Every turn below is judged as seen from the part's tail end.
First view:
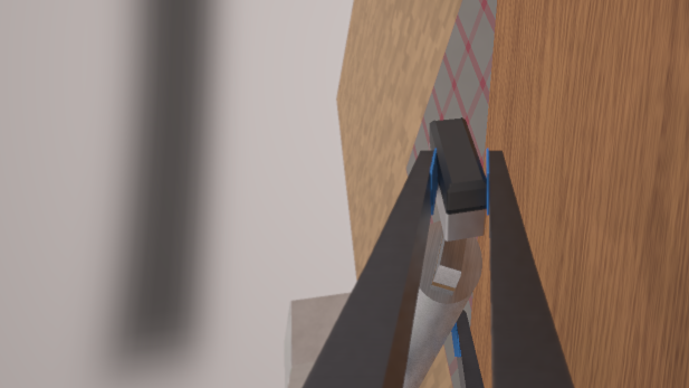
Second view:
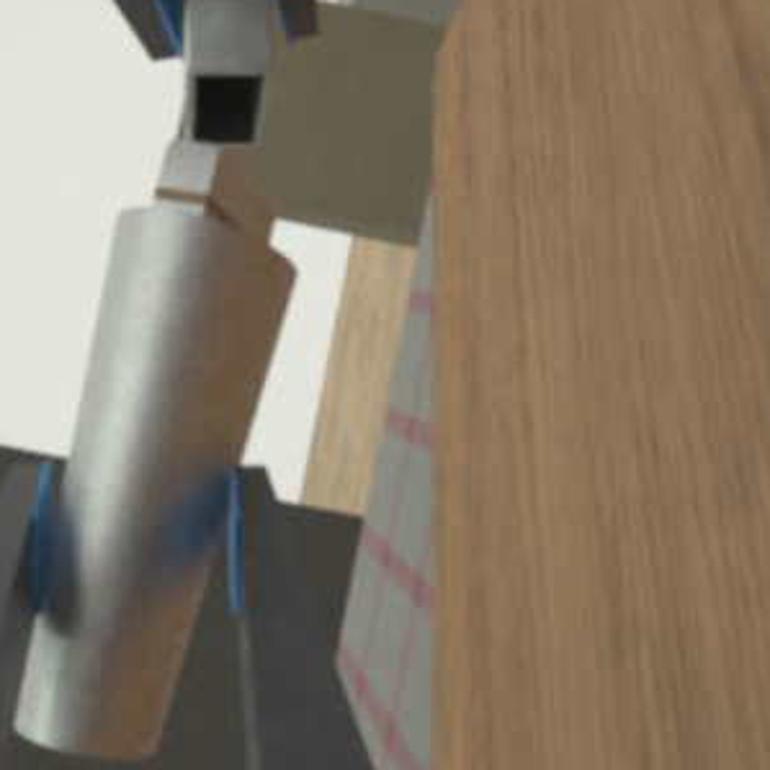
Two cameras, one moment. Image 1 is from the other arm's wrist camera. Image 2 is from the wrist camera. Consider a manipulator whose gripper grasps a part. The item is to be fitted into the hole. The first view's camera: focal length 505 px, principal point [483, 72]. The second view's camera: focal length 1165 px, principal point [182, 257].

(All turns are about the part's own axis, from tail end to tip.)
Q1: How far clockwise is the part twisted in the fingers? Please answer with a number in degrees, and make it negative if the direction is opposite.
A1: -20.3
